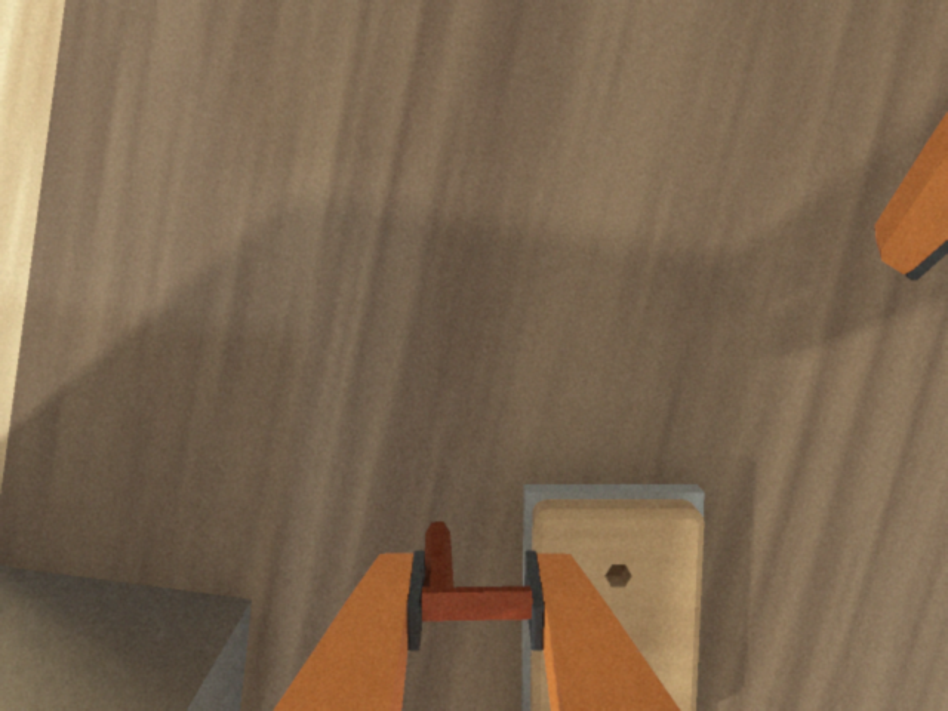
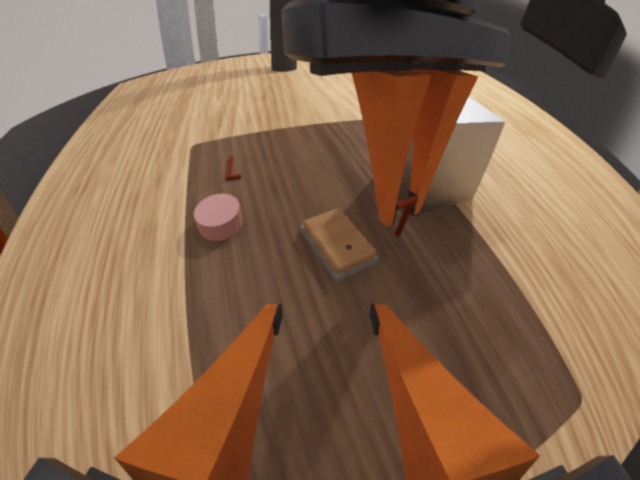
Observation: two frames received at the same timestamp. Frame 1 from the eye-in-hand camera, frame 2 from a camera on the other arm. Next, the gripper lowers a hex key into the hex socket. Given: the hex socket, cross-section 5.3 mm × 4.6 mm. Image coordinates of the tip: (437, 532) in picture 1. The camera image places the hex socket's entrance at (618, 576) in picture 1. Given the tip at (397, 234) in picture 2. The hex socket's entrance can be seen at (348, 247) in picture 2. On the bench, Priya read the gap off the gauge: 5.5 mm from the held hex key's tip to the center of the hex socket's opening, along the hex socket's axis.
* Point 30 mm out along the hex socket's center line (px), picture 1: (652, 655)
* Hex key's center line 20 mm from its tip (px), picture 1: (438, 566)
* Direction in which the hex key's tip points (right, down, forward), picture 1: [-0.04, -0.06, 1.00]
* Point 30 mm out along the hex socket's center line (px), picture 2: (353, 216)
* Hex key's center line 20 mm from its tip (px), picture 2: (404, 217)
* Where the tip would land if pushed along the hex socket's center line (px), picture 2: (395, 239)
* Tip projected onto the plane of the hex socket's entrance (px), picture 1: (439, 521)

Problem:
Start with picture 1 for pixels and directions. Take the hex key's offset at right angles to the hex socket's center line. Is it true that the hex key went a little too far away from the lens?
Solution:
No

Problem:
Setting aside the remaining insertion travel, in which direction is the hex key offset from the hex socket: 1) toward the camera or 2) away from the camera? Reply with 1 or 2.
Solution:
1

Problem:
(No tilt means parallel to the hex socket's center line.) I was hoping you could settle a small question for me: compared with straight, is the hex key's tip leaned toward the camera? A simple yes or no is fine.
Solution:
No

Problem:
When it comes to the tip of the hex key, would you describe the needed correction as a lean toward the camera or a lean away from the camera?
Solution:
Toward

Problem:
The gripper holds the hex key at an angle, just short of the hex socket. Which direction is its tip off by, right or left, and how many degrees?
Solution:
Left, 3 degrees

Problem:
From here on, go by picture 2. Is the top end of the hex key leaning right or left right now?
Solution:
Right
